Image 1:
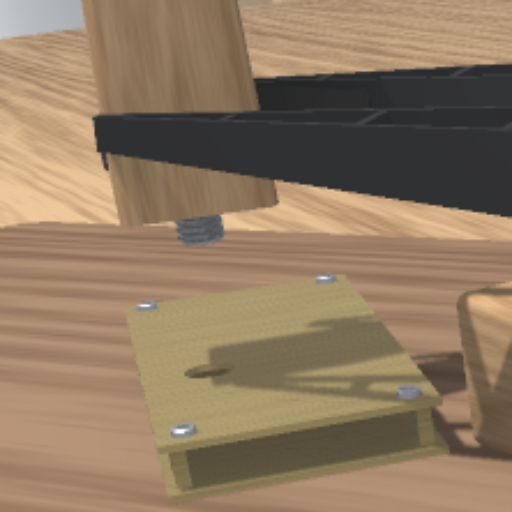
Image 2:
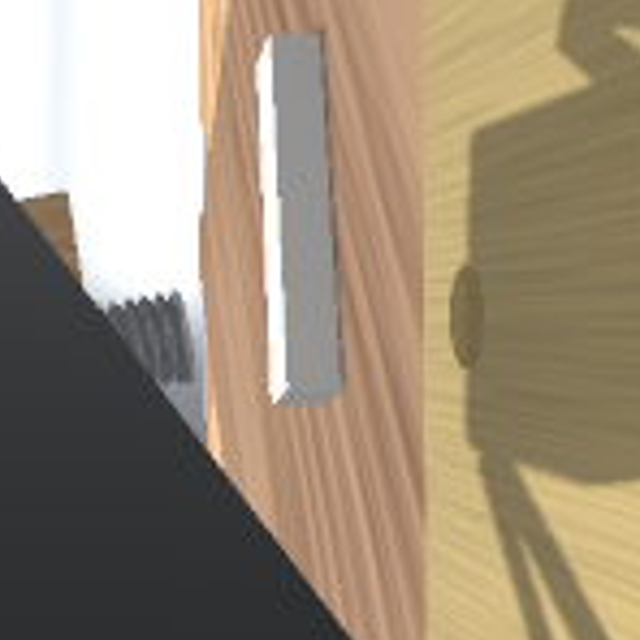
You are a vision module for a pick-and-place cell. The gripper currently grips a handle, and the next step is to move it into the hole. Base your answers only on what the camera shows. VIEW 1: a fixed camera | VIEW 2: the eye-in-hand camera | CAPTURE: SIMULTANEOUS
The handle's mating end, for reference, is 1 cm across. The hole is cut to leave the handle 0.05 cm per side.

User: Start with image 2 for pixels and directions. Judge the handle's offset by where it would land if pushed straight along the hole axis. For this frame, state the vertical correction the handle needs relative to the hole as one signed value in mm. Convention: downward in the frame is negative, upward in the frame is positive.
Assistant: +2.8 mm

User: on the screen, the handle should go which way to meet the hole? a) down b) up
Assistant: b

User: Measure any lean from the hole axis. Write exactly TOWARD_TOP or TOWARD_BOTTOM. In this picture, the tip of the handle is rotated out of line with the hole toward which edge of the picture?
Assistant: TOWARD_TOP

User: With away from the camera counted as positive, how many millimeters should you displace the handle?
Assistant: 3.4 mm

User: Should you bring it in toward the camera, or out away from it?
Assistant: Out away from it
